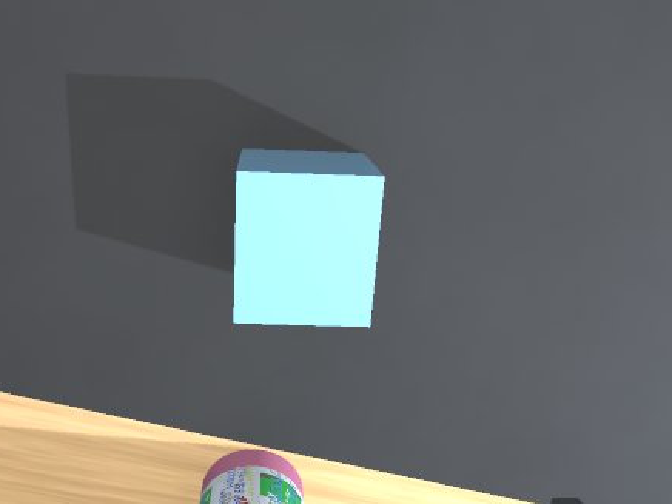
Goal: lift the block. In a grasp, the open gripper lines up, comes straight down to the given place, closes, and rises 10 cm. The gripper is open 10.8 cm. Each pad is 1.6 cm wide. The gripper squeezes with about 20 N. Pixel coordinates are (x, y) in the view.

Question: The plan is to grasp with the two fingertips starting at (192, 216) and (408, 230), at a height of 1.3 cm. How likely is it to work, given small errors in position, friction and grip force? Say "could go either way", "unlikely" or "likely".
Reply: likely
